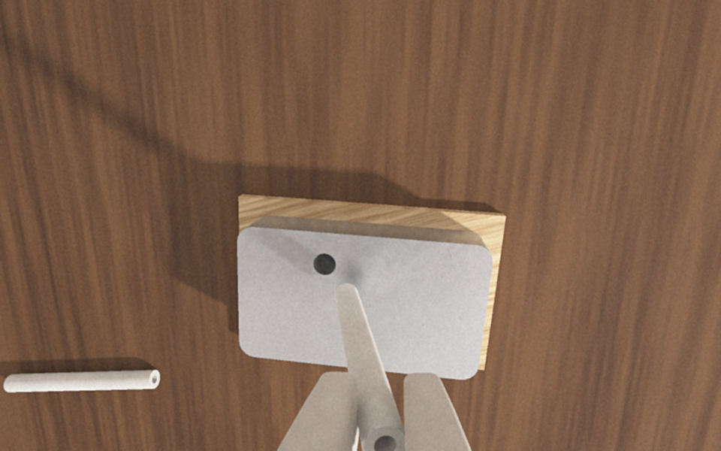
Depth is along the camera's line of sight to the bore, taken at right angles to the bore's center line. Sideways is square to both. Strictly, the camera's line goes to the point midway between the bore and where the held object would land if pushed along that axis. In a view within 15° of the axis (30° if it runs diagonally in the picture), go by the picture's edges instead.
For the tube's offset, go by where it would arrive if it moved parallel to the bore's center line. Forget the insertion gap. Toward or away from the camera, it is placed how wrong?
Too far away from the camera

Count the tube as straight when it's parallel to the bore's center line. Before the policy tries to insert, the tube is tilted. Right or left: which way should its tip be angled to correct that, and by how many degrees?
Right, 11 degrees

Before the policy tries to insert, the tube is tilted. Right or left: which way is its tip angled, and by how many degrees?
Left, 11 degrees

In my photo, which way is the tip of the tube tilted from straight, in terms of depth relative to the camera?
Away from the camera

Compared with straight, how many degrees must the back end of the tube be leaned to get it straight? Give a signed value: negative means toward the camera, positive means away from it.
+9°

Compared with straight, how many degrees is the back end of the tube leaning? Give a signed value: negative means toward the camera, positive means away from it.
-9°

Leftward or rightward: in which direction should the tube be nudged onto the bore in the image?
Leftward

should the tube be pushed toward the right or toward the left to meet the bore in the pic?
toward the left
